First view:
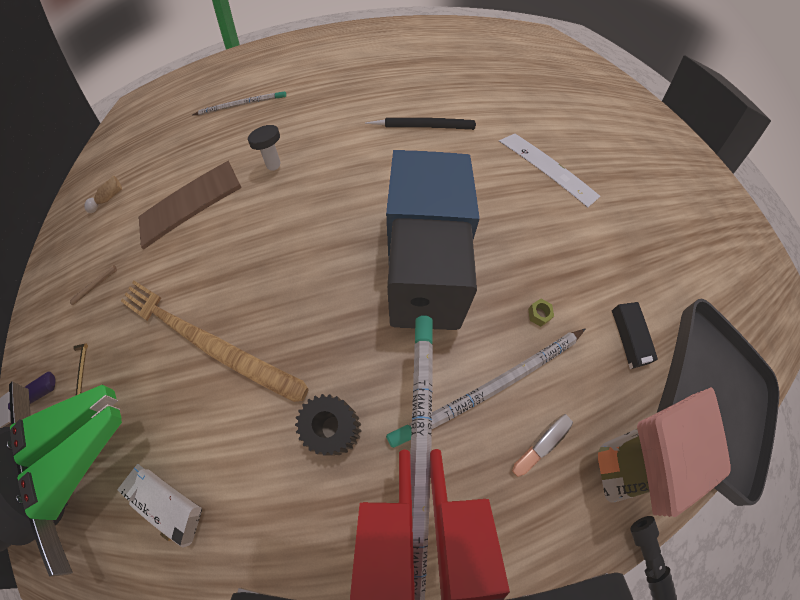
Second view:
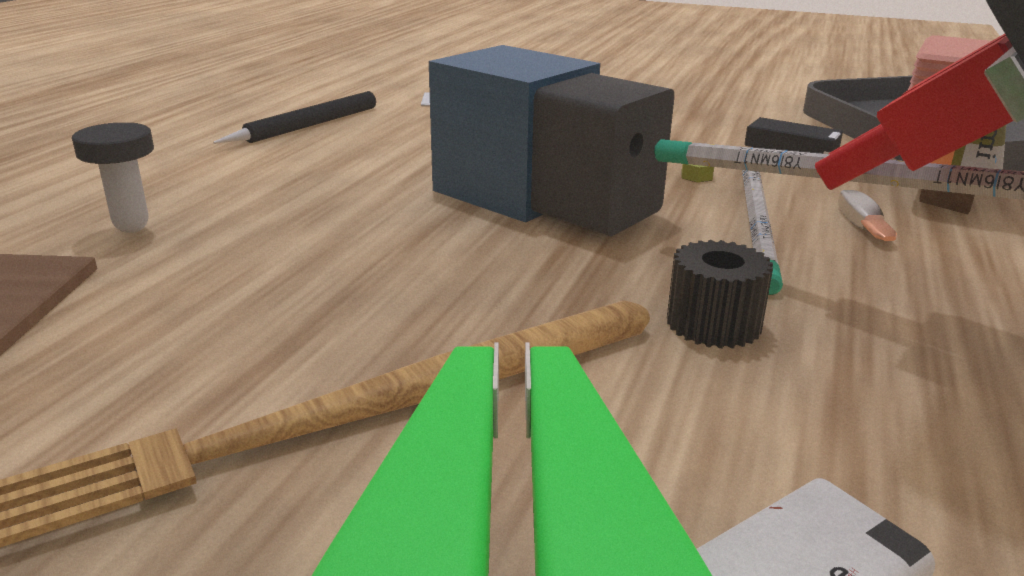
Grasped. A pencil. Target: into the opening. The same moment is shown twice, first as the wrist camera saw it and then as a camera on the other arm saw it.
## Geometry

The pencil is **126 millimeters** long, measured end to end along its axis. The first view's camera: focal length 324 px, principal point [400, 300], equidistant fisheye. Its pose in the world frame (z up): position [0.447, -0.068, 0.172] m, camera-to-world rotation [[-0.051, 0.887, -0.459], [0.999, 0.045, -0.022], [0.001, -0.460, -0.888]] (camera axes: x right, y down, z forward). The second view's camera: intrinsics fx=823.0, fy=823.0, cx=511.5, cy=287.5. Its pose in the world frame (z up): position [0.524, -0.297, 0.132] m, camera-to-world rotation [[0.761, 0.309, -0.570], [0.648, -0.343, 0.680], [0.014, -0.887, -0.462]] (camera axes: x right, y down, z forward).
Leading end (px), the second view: [658, 150]
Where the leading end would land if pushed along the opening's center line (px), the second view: [639, 145]
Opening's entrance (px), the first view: [420, 302]
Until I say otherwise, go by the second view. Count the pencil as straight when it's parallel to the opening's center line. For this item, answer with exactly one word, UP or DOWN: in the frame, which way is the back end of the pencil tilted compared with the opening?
UP
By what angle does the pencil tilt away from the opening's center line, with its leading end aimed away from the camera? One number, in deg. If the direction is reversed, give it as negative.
3
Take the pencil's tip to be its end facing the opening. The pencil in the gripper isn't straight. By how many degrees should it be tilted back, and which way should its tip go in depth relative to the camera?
3°, tip toward the camera
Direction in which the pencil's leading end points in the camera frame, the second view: [-0.76, -0.19, 0.63]
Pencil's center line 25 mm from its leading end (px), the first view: [423, 372]
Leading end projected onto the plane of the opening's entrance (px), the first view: [424, 302]
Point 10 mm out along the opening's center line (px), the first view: [419, 323]
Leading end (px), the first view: [424, 318]
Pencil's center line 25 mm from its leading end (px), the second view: [726, 156]
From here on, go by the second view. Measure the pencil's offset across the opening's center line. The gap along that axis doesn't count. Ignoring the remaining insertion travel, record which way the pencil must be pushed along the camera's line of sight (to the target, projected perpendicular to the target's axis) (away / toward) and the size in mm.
Toward, 2 mm
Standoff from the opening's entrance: 8 mm
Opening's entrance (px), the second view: [636, 145]
